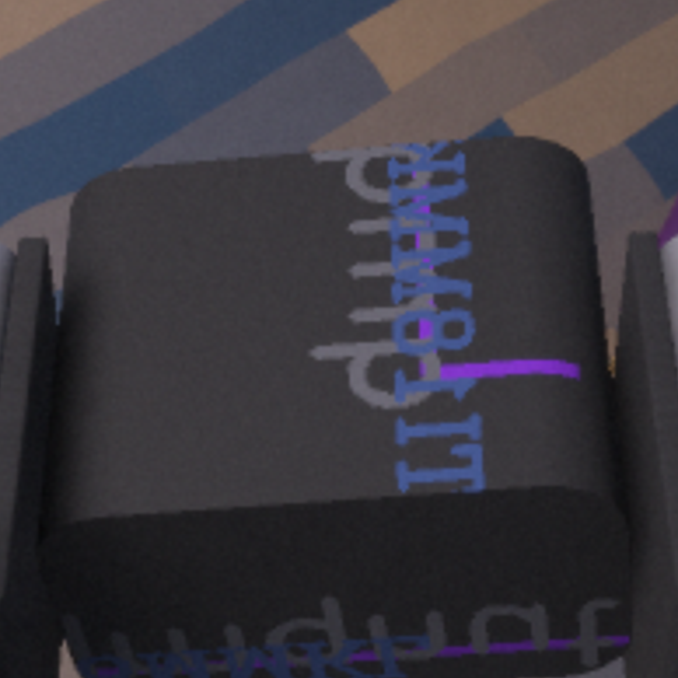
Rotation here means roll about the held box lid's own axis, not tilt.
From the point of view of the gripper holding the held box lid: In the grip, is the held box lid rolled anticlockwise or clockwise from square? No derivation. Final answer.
anticlockwise
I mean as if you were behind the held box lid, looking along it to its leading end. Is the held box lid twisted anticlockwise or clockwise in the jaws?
anticlockwise
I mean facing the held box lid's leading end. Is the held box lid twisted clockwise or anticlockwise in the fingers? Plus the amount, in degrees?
clockwise, 6°
